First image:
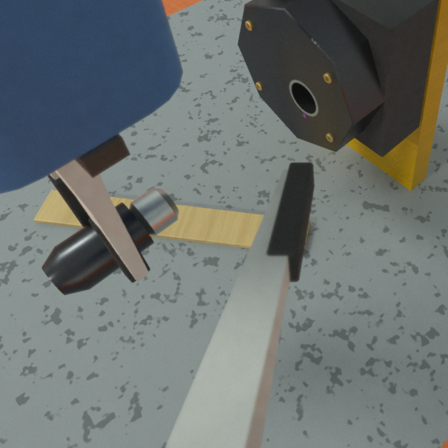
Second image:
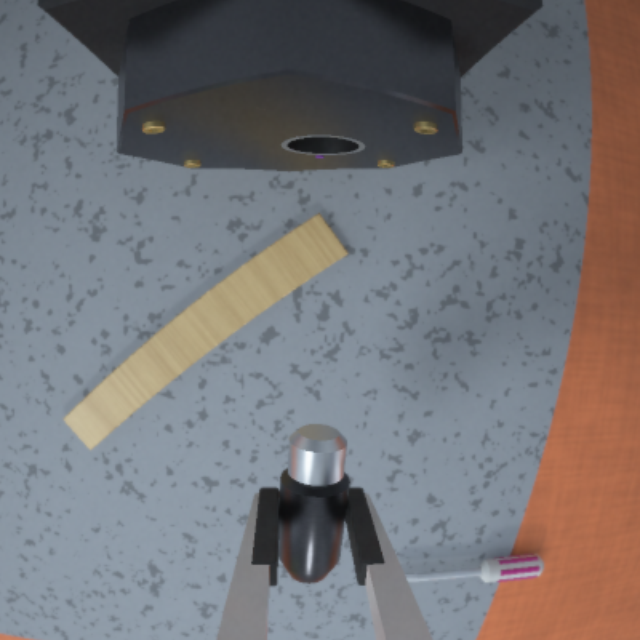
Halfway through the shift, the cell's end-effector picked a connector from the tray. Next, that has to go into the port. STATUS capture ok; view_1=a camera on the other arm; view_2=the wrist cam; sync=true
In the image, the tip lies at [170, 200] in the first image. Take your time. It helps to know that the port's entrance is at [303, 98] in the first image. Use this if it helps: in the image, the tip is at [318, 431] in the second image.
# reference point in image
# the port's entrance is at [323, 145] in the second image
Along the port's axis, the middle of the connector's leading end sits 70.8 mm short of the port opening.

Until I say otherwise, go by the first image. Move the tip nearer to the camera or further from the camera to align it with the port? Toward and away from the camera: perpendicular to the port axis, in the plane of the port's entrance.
nearer

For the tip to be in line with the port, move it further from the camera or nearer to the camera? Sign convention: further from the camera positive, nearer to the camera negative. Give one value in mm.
-4

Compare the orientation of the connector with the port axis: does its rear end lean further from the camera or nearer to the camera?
further

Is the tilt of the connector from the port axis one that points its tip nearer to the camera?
yes
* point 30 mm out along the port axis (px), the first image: [250, 134]
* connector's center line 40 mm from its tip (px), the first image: [72, 267]
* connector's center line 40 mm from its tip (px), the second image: [309, 552]
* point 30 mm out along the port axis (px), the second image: [322, 272]
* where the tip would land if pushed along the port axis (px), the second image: [323, 150]
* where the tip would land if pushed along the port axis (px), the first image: [304, 106]
